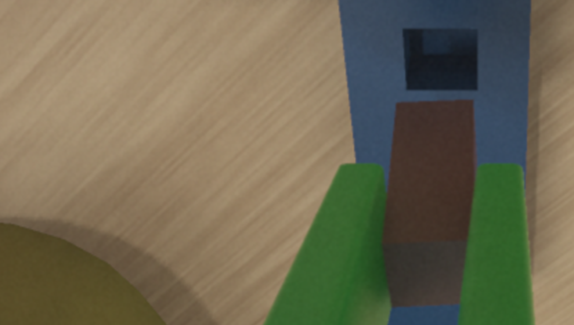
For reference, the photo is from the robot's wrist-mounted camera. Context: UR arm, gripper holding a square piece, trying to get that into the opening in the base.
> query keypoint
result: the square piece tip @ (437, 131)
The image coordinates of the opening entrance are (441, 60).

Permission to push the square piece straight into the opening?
Not yet. Twist the square piece 2.2° clockwise, as seen from its back end. Then slide it straight in.
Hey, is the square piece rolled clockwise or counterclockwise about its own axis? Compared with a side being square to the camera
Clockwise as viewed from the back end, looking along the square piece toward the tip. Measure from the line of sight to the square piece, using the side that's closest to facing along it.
Counterclockwise
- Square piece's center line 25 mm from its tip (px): (432, 268)
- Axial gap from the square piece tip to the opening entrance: 16.7 mm
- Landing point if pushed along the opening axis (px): (441, 61)
